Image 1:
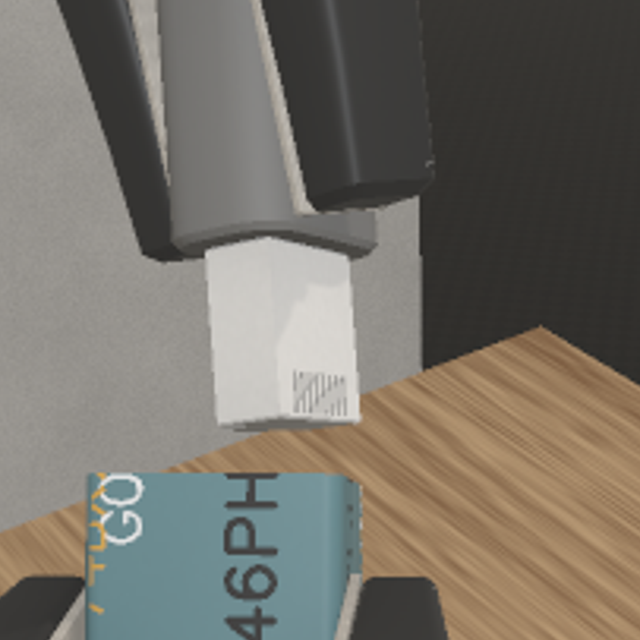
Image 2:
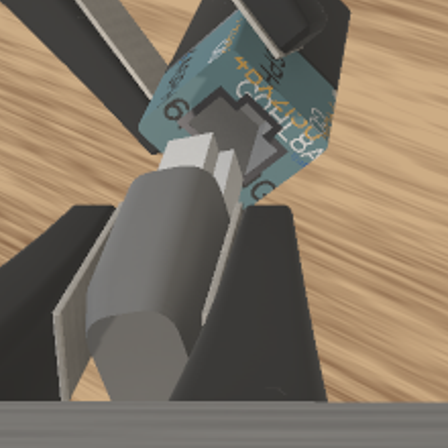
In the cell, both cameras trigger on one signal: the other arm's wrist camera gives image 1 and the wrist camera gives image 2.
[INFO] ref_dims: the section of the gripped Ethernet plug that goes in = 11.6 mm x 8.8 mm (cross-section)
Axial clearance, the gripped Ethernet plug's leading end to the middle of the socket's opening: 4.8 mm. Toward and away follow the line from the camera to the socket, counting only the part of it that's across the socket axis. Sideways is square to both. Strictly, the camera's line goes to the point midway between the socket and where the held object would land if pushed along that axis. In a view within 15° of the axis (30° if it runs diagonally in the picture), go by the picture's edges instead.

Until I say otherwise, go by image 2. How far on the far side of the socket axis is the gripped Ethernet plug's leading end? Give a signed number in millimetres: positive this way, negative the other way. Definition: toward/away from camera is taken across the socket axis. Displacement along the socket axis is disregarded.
4

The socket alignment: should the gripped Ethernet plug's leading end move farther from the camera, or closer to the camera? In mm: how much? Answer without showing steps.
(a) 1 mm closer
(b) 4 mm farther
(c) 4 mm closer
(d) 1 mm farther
c

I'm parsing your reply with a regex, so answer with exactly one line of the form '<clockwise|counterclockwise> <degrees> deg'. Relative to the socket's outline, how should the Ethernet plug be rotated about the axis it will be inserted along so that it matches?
counterclockwise 29.3 deg

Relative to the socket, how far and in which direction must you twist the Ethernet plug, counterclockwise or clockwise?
Twist it 29.3° counterclockwise.

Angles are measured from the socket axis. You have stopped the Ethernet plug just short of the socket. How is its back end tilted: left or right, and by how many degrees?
Right, 2.0°

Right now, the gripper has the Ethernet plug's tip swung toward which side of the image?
Left

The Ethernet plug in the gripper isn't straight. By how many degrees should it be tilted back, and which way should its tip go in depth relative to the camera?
4.0°, tip toward the camera

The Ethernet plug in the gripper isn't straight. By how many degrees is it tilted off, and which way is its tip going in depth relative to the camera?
4.0°, tip away from the camera

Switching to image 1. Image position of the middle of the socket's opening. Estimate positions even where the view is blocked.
(233, 480)

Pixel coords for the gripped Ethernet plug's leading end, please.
(290, 424)

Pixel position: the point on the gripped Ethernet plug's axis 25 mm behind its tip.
(270, 136)

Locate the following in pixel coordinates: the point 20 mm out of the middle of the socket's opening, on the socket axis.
(235, 248)

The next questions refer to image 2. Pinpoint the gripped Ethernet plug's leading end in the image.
(202, 170)

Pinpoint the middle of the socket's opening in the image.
(232, 136)

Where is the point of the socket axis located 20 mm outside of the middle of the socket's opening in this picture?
(206, 213)

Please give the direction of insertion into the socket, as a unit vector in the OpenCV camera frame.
[0.07, -0.51, 0.86]

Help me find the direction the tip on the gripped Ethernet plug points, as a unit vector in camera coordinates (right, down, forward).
[0.02, -0.46, 0.89]

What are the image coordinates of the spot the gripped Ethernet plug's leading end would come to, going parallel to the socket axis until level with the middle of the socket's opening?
(208, 153)

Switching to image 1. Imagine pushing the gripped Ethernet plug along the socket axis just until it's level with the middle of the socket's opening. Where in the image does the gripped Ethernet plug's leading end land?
(290, 480)

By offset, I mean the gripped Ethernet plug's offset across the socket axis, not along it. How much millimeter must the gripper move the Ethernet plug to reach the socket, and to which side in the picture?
5 mm to the left
